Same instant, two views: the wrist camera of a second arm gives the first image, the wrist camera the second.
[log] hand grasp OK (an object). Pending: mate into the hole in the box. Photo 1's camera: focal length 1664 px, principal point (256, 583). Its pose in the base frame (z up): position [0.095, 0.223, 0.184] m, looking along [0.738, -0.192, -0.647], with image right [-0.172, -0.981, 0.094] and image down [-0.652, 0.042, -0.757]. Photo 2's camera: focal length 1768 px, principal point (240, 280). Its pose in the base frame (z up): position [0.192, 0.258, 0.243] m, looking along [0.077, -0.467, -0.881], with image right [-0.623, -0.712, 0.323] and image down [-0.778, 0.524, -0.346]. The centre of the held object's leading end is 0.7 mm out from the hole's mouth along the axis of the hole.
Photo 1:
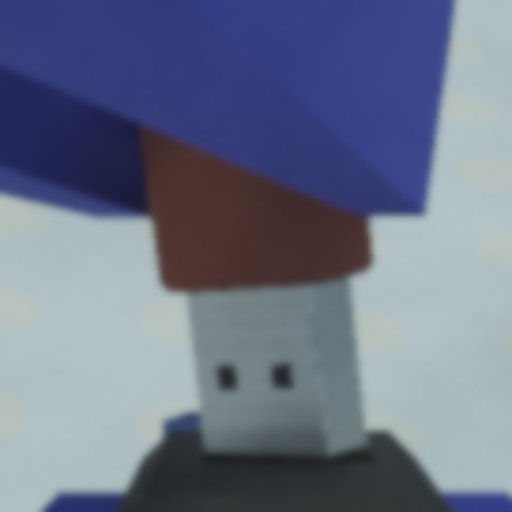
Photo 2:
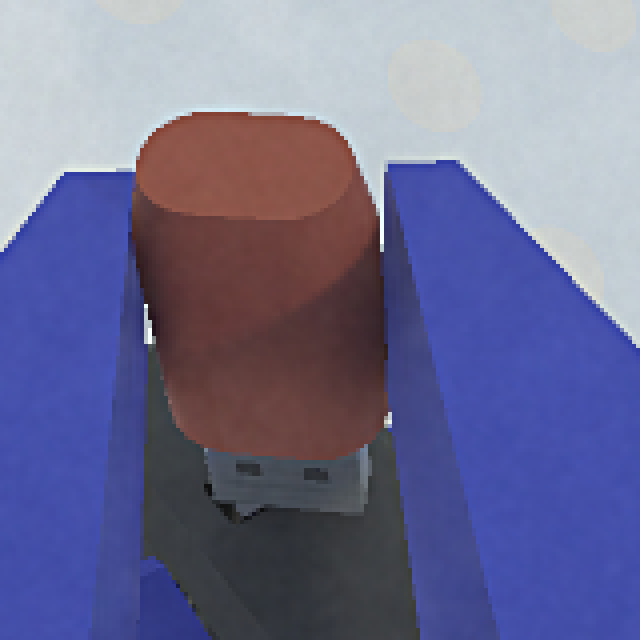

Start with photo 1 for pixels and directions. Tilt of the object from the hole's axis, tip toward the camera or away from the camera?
Away
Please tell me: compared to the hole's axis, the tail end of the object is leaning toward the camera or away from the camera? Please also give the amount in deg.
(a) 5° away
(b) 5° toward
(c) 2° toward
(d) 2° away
c
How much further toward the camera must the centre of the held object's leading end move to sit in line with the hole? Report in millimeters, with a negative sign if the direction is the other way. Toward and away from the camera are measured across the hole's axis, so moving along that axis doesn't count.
-2.1
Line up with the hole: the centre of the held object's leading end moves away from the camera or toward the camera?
Away
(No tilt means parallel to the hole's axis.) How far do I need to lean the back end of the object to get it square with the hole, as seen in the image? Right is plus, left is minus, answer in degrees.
7°
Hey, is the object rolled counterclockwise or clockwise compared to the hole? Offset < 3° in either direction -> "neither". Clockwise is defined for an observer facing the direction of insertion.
Clockwise
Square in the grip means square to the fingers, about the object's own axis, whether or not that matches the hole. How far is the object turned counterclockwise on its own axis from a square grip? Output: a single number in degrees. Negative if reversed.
-11
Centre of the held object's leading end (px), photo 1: (284, 450)
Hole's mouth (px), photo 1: (289, 457)
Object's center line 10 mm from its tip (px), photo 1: (268, 310)
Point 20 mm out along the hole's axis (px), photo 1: (290, 175)
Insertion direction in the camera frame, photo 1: [0.00, 0.98, 0.21]
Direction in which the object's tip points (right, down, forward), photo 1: [0.12, 0.97, 0.23]
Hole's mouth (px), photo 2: (281, 471)
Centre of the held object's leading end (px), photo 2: (292, 485)
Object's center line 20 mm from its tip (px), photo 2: (270, 338)
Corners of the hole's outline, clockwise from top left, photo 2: (200, 485), (326, 417), (361, 456), (234, 527)
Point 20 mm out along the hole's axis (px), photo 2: (281, 305)
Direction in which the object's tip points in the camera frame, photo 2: [0.10, 0.61, 0.78]
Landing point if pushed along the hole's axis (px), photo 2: (292, 490)
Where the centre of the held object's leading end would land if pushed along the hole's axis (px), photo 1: (284, 460)
